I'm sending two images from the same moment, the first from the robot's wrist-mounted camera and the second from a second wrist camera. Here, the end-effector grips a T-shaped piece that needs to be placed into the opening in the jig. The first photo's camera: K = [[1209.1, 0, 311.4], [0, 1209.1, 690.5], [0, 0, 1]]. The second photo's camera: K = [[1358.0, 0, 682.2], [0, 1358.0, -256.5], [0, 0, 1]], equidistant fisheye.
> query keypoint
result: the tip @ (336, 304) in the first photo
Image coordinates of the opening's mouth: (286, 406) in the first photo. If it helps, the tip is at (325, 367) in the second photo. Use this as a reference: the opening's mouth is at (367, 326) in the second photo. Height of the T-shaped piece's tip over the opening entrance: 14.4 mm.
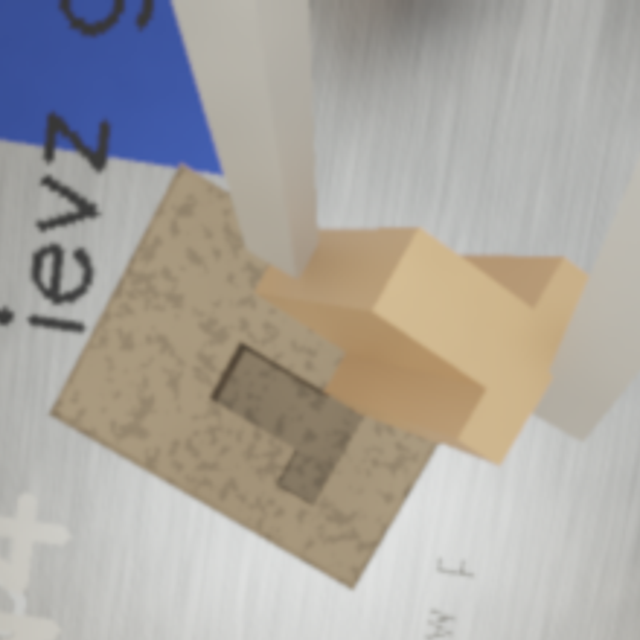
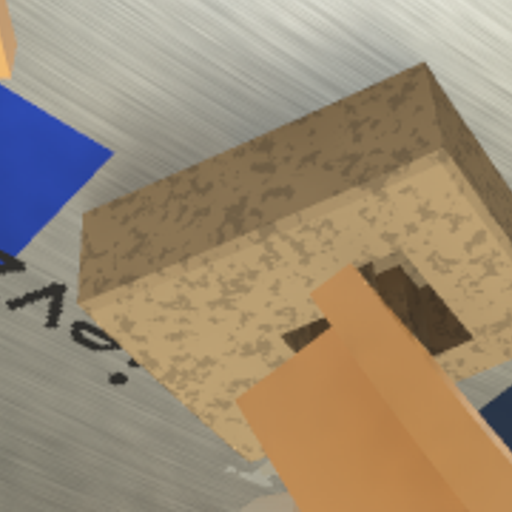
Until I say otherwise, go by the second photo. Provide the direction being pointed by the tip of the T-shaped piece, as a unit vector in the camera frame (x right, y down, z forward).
[-0.58, -0.24, 0.78]
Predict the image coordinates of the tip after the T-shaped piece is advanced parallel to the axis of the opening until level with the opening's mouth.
(312, 264)
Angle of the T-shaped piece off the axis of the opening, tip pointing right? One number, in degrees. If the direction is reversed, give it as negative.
-19
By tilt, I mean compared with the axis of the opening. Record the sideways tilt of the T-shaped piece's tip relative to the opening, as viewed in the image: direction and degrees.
Left, 19°
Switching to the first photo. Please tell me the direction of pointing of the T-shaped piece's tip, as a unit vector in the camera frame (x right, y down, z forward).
[-0.30, -0.33, 0.89]
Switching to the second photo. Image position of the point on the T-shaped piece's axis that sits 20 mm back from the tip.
(415, 495)
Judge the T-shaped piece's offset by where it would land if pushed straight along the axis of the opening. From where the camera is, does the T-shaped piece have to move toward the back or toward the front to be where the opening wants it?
back
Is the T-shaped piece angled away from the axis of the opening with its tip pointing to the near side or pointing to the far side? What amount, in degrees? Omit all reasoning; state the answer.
Far side, 9 deg
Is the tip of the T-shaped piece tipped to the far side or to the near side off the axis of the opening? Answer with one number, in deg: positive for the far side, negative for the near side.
9
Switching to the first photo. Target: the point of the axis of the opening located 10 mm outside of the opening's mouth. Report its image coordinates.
(284, 402)
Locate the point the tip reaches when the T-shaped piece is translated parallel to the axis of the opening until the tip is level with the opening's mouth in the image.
(334, 320)
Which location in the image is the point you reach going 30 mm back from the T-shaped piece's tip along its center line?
(440, 320)
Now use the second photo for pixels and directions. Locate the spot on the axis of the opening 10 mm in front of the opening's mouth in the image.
(378, 394)
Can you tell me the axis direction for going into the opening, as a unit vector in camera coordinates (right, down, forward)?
[-0.29, -0.42, 0.86]
